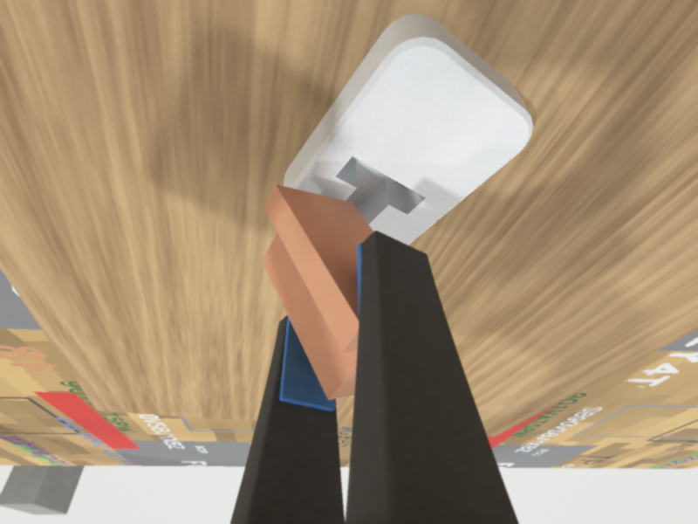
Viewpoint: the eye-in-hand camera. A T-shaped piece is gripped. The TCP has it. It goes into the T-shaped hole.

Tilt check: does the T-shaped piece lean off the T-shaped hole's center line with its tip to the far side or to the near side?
Far side

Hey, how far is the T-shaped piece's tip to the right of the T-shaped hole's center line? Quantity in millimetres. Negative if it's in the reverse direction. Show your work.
Tip at (296, 229), T-shaped hole at (363, 206)
Gap along the axis ≈ 9.7 mm
Pushed straight in, it lands at (298, 207)
Its miss has a component of 65.0 px left
Scale that way ≈ 3.21 px/mm
Offset = 65.0 / 3.21 = 20.2 mm
So: -20.2

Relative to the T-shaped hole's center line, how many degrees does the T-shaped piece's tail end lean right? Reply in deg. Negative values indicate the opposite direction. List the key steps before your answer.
Tip at (296, 229)
30 mm back along its center line: (340, 305)
If it were straight, that would be at (287, 318)
The difference has a component of 52.4 px right
At about 4.0 px/mm, that's 52.4 / 4.0 = 13.1 mm
Its tail end leans asin(13.1 / 30) = 26° that way, so its tip points left
So: 26
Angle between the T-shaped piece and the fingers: 26°
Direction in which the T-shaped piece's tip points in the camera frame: [-0.45, -0.68, 0.58]
